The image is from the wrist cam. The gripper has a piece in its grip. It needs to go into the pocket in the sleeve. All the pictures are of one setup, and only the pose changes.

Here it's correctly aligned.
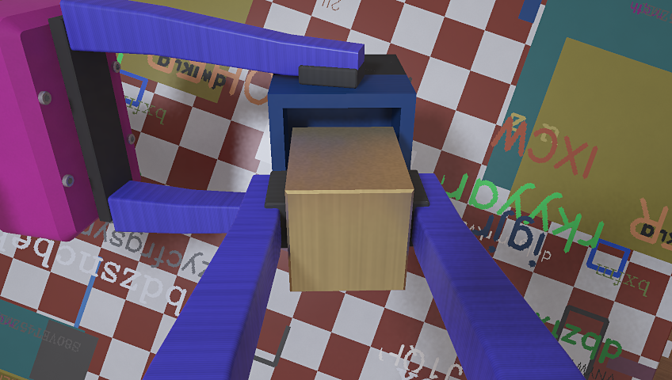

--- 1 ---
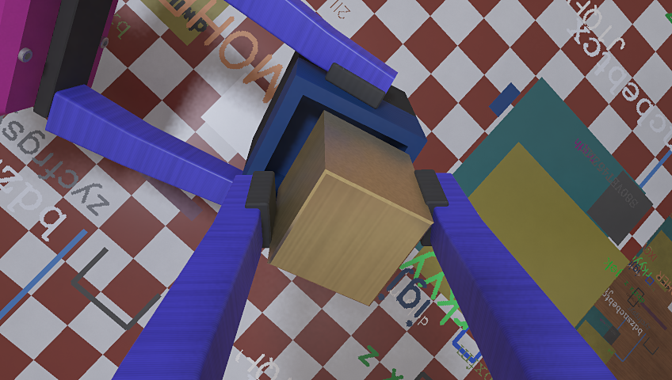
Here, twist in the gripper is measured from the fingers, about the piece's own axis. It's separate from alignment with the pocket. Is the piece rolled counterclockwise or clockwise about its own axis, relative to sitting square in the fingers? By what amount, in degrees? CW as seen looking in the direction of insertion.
29° clockwise
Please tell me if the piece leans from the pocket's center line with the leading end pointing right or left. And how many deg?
0°
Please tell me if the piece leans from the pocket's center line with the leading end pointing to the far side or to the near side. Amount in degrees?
0°
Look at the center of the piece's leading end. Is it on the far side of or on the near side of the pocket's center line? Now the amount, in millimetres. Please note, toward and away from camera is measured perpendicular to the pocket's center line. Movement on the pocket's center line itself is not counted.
0.6 mm to the near side
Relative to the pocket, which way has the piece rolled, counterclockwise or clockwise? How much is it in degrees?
2° clockwise
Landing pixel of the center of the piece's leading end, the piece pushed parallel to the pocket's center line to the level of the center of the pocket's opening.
(342, 166)

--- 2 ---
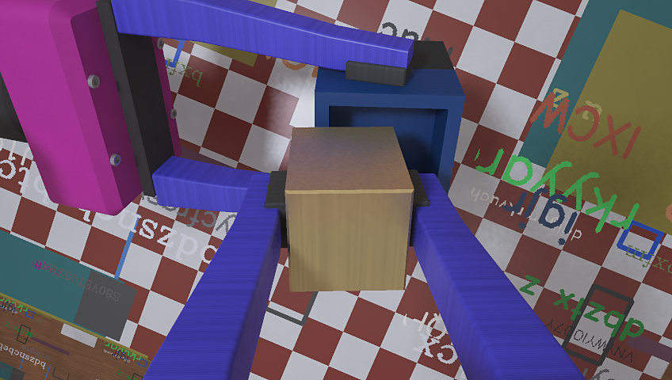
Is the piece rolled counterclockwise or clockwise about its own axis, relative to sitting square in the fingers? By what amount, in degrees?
0°
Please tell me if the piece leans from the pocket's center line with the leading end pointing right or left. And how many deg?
4° left
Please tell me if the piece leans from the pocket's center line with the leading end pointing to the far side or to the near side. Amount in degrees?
6° to the far side
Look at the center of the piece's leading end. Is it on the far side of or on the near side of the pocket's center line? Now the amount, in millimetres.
1.1 mm to the near side
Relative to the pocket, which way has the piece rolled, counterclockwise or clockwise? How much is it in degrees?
1° counterclockwise
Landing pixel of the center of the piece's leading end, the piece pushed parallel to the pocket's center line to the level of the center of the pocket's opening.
(342, 156)

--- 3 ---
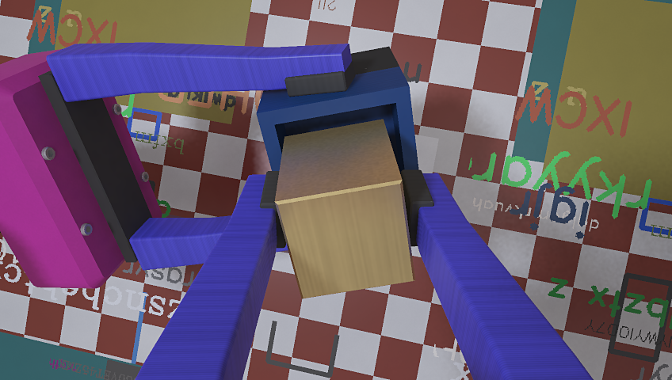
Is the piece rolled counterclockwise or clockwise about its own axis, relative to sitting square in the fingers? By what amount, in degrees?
10° counterclockwise
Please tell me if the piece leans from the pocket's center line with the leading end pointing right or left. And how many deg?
0°
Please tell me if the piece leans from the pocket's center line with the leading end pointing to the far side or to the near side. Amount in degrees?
0°
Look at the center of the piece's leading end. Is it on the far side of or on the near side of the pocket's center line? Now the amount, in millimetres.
0.9 mm to the far side
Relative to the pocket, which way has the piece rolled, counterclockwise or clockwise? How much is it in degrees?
0°
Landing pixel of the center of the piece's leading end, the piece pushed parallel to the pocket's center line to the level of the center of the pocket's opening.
(342, 170)
